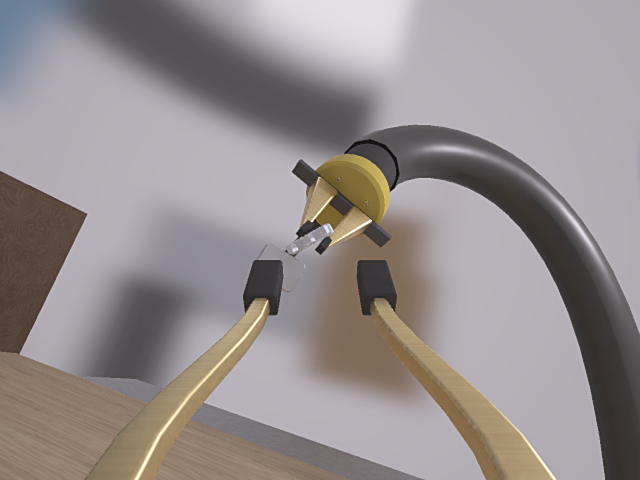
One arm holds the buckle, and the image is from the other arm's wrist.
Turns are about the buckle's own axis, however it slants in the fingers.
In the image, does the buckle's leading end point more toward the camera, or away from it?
toward
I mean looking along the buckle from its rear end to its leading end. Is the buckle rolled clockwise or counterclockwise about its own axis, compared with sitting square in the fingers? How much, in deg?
21° counterclockwise
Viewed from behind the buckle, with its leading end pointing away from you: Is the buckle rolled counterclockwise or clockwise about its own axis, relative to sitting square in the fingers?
counterclockwise
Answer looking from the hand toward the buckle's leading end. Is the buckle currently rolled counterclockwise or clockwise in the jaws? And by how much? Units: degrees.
21° counterclockwise
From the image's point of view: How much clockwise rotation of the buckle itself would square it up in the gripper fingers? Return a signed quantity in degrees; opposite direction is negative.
-21
